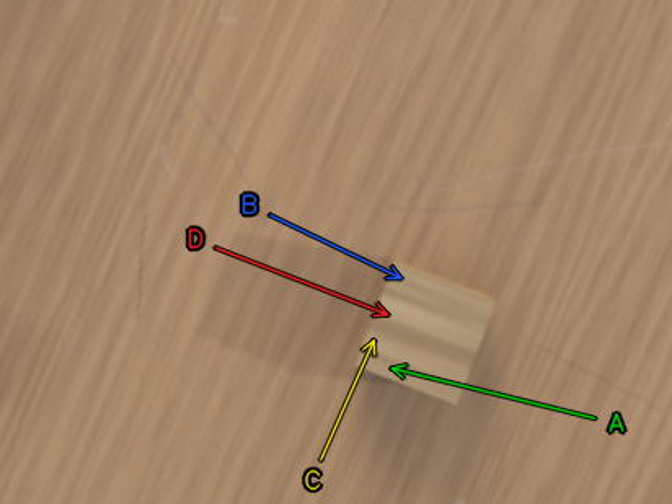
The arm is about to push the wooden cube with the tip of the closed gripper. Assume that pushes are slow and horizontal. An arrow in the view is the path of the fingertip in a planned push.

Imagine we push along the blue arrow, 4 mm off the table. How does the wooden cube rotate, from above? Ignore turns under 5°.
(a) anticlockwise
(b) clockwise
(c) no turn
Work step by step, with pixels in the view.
The push goes from (269, 215) to (400, 278).
In the view, it goes mostly right.
The center of mass is at (424, 329).
The push's line passes above the center of mass.
Pushing right, above the center of mass, turns it clockwise.
Answer: b
